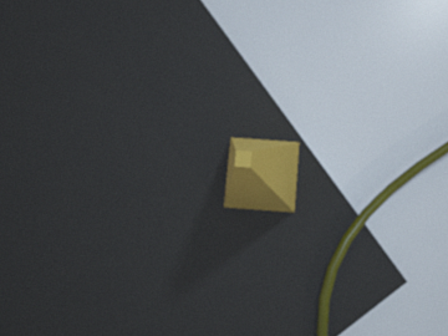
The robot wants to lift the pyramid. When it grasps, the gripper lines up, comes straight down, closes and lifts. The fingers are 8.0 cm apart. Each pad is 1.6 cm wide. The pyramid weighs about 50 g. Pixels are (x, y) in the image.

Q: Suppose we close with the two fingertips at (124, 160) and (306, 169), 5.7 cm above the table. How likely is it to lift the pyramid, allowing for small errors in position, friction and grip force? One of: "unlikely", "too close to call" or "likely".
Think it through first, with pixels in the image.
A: Way in: clear.
The fingers overlap it by 2.7 cm from their tips.
Width at the pads: 1.7 cm
Once gripped, the pads press on it about 10° from head-on.
Weight: about 50 g
Center of mass: (258, 171), 0.0 cm horizontally from the middle of where it's gripped
The pads can hold that.
Answer: likely
